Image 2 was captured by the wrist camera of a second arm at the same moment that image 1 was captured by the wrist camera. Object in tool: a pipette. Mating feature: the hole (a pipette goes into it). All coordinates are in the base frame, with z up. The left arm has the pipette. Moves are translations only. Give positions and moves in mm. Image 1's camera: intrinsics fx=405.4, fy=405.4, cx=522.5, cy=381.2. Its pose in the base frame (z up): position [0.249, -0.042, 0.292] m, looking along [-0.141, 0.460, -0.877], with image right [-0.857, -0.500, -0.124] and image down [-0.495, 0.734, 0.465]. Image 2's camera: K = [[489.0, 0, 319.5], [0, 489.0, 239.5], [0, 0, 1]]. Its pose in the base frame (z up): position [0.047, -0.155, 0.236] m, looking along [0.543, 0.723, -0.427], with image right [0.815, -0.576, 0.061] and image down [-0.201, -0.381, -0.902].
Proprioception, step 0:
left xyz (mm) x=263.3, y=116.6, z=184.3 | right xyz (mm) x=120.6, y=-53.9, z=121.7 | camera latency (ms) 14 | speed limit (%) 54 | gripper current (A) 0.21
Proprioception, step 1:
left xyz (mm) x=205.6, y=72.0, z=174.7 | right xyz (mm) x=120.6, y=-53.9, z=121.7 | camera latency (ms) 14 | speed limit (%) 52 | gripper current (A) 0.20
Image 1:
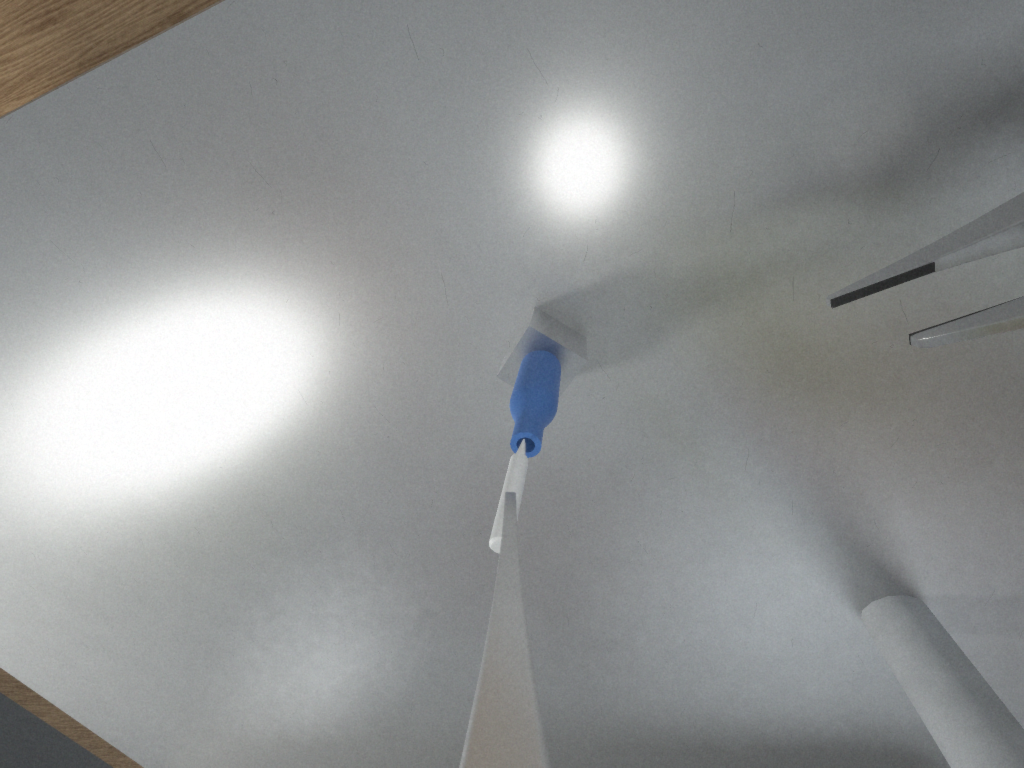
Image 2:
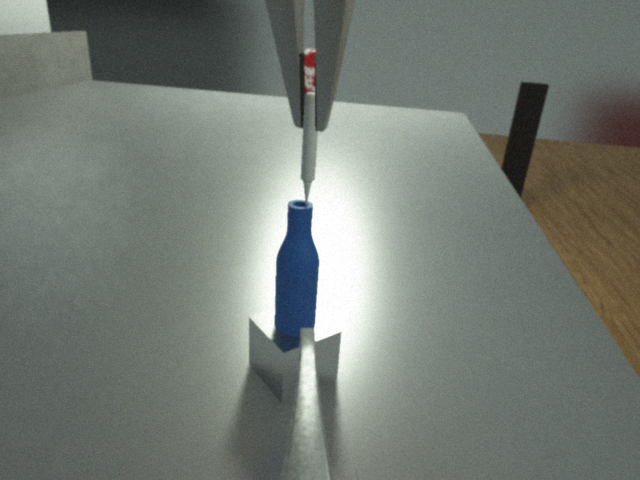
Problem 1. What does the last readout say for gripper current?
0.20 A
